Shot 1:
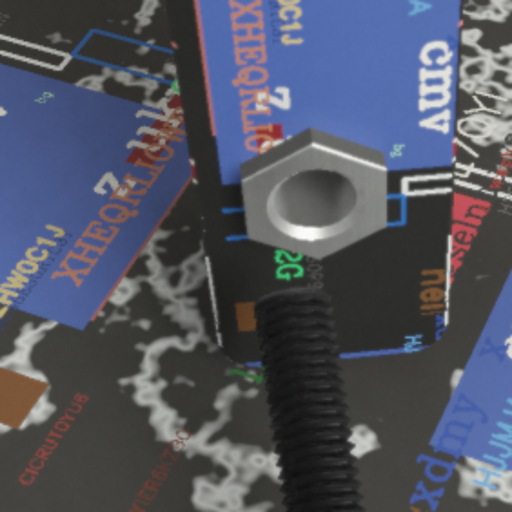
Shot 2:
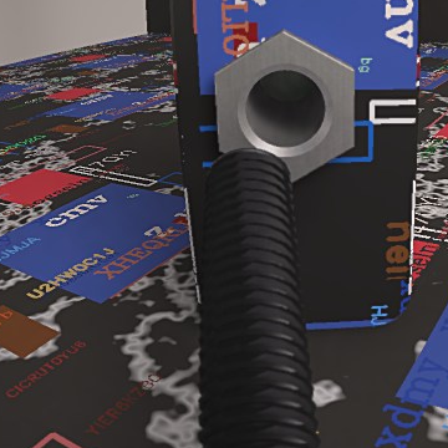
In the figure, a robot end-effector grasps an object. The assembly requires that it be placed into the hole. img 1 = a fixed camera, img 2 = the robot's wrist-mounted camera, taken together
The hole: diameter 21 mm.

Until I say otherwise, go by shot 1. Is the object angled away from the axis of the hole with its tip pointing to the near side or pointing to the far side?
Near side
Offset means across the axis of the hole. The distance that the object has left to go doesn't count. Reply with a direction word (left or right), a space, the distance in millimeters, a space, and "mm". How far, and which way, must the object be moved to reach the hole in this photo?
right 8.9 mm
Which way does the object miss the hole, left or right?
left
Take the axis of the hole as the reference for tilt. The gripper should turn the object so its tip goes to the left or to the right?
So the tip goes to the right.
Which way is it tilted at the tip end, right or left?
left
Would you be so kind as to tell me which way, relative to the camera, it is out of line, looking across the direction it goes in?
Away from the camera
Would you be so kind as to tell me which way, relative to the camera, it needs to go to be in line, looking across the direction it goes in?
Toward the camera
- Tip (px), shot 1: [291, 299]
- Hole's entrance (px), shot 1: [316, 205]
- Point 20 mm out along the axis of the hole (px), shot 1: [323, 263]
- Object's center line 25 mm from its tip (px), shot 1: [306, 395]
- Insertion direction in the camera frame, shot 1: [-0.13, -0.79, 0.60]
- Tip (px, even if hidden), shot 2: [248, 178]
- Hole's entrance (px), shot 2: [285, 111]
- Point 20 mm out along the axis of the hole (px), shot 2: [283, 131]
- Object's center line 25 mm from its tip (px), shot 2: [250, 261]
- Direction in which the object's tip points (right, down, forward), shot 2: [-0.15, -0.67, 0.73]
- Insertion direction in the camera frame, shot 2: [-0.10, -0.35, 0.93]
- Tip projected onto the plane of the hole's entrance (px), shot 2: [254, 151]
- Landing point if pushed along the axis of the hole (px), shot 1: [284, 236]
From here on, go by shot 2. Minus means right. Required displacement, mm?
-6.5 mm
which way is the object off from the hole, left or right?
left
